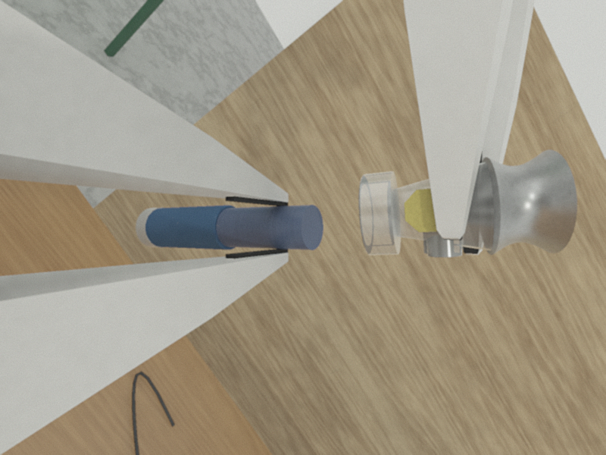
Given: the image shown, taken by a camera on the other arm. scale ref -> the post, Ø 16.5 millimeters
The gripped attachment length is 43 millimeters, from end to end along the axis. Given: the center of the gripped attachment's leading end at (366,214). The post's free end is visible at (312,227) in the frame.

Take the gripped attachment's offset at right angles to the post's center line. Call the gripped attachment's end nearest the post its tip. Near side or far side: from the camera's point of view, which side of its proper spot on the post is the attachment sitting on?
Near side

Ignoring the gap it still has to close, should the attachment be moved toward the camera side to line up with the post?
No

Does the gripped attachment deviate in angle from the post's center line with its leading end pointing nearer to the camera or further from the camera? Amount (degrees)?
Nearer, 10 deg

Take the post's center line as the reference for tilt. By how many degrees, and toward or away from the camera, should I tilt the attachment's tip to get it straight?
10 degrees, away from the camera.
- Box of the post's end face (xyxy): [301, 204, 323, 250]
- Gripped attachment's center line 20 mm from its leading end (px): (442,209)
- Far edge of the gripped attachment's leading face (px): (373,215)
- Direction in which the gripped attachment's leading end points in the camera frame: [-0.94, 0.06, 0.35]
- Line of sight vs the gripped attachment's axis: 80 deg
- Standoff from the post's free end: 0.0273 m
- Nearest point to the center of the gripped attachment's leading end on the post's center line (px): (386,227)
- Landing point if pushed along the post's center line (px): (286,216)
